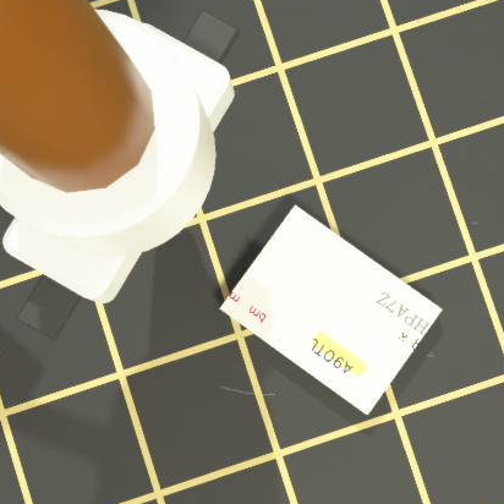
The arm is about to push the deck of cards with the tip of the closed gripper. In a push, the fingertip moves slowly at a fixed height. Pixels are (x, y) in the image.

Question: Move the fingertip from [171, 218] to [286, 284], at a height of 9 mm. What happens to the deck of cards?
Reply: It slides along with almost no turn.
